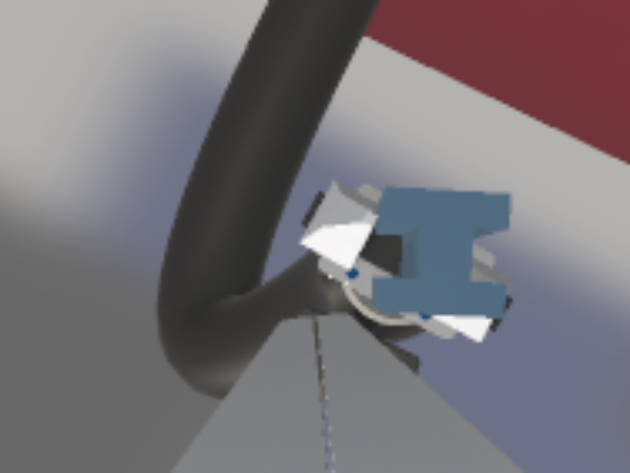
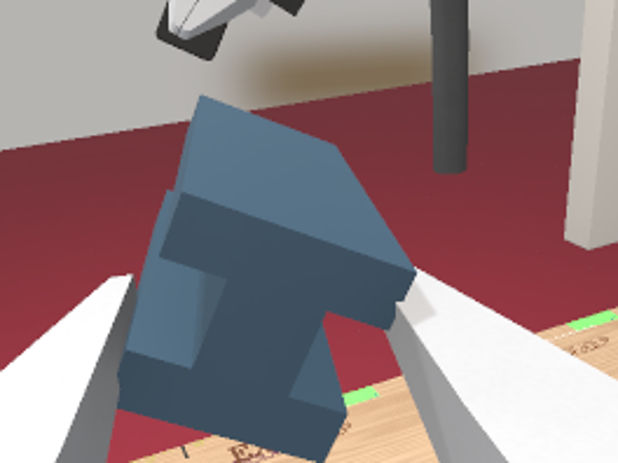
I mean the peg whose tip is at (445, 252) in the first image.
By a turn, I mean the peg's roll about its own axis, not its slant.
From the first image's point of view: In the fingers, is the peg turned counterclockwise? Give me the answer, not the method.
Yes
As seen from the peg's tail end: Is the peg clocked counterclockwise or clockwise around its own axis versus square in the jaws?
Clockwise
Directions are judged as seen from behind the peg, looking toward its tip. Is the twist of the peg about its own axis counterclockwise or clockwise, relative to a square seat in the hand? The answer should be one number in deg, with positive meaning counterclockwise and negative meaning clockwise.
-26
